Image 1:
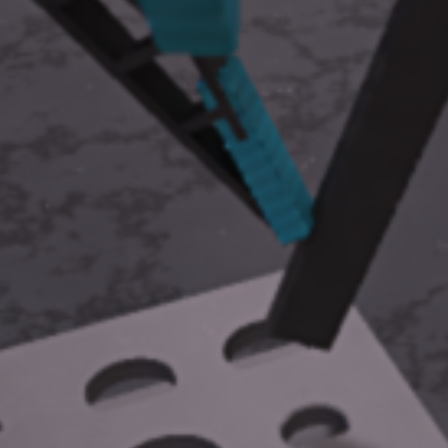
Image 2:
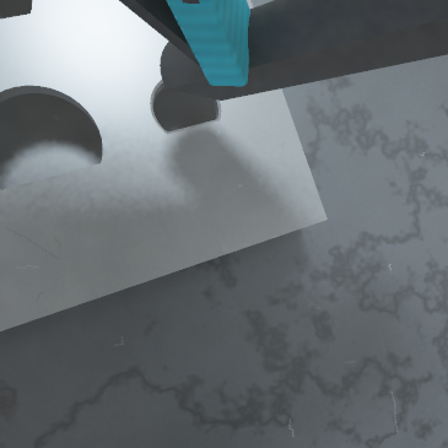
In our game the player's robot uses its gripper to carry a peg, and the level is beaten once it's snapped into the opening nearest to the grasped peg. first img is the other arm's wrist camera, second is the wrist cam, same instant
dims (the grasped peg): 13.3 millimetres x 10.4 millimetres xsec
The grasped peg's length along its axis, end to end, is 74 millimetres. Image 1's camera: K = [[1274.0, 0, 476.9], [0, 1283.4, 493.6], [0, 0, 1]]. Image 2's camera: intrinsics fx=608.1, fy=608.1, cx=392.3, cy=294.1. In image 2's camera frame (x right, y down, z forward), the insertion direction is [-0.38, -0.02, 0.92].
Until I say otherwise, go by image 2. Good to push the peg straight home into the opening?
Not yet. Tilt the peg's upper end 26.0 degrees left, pivoting on its leading end. Roll it 19.3 degrees counterclockwise, as seen from its upper end. Then slide it straight in.
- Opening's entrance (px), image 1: x=314, y=427
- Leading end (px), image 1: x=299, y=330
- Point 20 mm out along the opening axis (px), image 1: x=302, y=345
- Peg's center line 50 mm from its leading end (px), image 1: x=398, y=105
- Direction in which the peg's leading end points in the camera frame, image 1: [-0.41, 0.63, 0.66]
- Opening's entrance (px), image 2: x=186, y=107
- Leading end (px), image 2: x=195, y=73
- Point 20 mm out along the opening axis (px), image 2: x=193, y=79
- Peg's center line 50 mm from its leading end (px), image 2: x=404, y=16
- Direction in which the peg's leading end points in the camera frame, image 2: [-0.74, -0.10, 0.67]
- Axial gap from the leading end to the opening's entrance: 23 mm
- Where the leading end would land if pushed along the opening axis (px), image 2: x=186, y=107
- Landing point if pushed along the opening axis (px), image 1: x=314, y=427
